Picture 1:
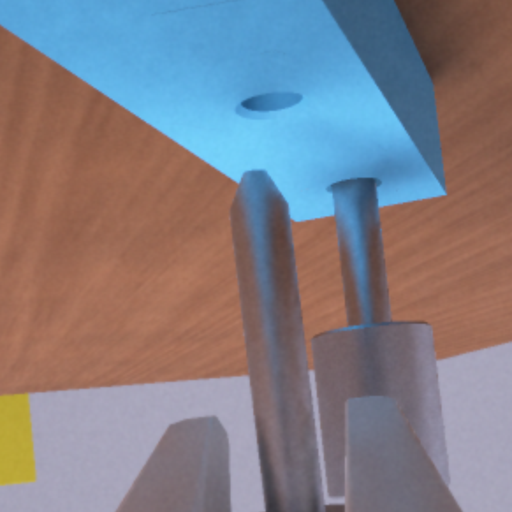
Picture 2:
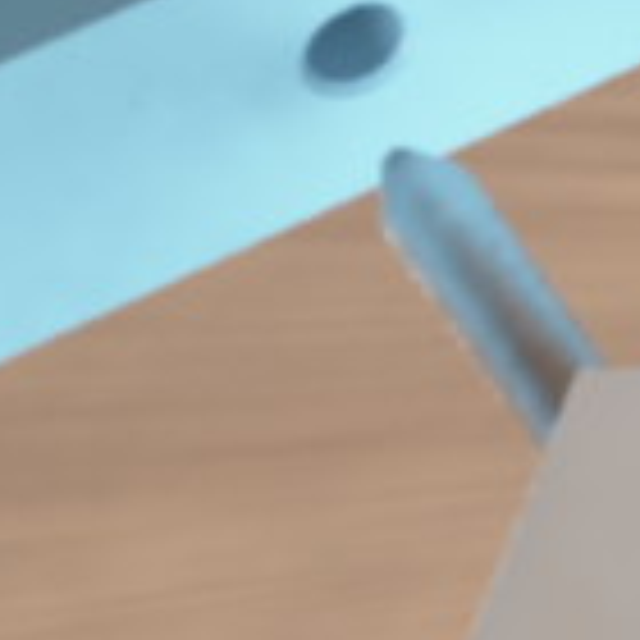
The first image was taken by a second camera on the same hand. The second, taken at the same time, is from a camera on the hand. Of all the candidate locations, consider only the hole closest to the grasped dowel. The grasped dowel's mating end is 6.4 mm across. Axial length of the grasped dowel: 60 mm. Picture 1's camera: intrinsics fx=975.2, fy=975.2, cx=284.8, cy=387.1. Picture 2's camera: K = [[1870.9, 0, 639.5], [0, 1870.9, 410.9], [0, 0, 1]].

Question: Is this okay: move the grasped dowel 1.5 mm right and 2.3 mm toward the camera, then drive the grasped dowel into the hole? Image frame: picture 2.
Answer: No. Swing the grasped dowel's back end 4 degrees left, pivoting on its leading end. Then make that move, and guide it straight in.
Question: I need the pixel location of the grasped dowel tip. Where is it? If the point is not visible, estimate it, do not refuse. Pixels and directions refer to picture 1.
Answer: (254, 172)
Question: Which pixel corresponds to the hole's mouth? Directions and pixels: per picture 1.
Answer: (272, 106)
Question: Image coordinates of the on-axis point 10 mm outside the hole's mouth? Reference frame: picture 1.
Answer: (282, 198)
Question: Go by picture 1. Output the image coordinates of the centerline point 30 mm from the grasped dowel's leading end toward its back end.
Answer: (288, 453)
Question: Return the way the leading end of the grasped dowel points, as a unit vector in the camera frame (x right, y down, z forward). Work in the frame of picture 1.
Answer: [-0.12, -0.99, -0.02]
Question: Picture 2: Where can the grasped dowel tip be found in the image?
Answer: (396, 160)
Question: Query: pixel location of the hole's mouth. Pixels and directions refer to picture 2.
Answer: (360, 50)
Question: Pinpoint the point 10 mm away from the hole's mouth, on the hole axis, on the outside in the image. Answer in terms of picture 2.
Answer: (426, 163)
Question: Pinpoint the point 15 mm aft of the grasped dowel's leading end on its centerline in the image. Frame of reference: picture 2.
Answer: (519, 334)
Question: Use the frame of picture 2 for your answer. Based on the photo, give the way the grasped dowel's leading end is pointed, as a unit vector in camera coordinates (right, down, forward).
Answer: [-0.53, -0.73, 0.42]
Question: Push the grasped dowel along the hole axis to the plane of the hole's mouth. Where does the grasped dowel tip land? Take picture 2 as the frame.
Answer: (351, 83)
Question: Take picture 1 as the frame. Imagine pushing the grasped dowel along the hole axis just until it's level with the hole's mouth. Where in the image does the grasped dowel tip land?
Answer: (247, 108)
